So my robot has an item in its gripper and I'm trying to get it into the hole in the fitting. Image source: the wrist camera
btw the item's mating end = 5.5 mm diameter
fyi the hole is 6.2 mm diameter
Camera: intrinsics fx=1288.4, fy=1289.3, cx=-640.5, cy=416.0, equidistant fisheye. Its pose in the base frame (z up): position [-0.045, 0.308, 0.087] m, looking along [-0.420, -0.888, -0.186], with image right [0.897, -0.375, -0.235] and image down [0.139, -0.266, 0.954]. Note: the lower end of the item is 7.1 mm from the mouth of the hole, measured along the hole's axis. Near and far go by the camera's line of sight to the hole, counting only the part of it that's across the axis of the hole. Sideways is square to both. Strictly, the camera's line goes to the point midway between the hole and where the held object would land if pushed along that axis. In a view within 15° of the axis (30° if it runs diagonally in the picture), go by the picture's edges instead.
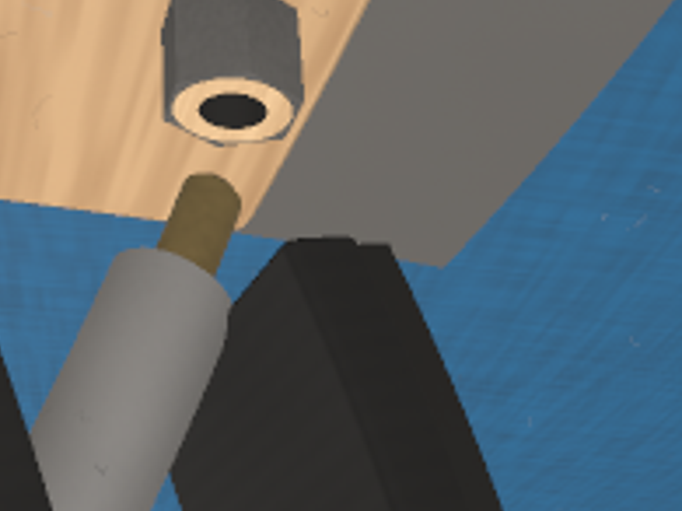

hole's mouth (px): [232, 111]
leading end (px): [215, 188]
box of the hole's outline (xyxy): [198, 92, 266, 128]
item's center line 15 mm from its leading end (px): [154, 333]
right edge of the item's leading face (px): [236, 195]
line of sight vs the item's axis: 55 degrees
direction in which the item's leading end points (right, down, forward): [0.57, -0.81, 0.12]
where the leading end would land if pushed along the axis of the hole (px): [214, 113]
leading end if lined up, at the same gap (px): [234, 186]
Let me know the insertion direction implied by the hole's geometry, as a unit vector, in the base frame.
[0.00, 0.00, -1.00]
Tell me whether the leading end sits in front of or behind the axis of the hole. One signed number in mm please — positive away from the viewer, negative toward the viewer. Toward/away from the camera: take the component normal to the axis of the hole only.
0.5
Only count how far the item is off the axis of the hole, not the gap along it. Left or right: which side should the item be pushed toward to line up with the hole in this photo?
right
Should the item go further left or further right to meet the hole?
right
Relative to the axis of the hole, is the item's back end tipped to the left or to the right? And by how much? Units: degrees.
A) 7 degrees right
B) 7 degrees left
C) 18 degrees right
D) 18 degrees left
D
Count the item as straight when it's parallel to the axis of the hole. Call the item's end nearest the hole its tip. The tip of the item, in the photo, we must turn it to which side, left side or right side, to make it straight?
left
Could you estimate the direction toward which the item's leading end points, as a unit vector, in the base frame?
[0.35, -0.11, -0.93]
